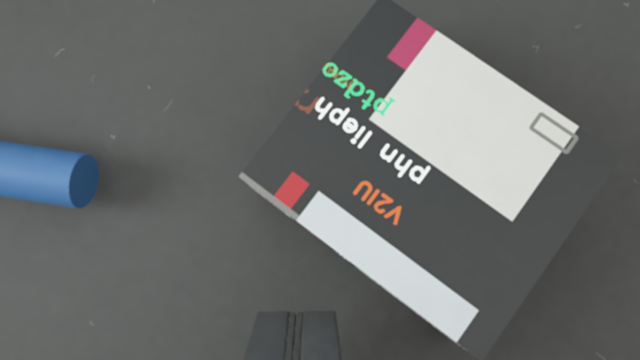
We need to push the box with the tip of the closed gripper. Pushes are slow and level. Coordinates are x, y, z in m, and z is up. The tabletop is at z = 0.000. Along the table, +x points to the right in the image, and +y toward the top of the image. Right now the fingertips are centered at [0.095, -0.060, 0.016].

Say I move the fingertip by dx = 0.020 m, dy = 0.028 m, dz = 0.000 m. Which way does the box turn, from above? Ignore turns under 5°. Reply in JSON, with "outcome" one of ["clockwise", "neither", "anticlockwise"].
{"outcome": "neither"}

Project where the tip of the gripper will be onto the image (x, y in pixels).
[373, 233]
